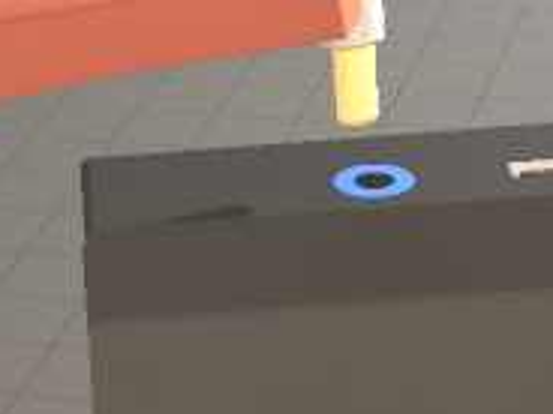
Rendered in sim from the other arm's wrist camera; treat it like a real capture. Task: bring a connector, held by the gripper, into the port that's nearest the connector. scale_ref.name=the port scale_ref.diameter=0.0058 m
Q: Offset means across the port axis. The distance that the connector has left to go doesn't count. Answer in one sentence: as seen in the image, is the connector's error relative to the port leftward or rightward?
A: Its error is leftward.
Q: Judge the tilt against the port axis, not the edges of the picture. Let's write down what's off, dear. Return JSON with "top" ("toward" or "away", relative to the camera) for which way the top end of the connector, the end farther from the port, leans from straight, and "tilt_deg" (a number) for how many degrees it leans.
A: {"top": "away", "tilt_deg": 9.9}
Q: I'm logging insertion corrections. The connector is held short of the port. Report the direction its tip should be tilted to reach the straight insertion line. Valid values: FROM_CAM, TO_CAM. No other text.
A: FROM_CAM
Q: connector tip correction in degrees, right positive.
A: -5.3
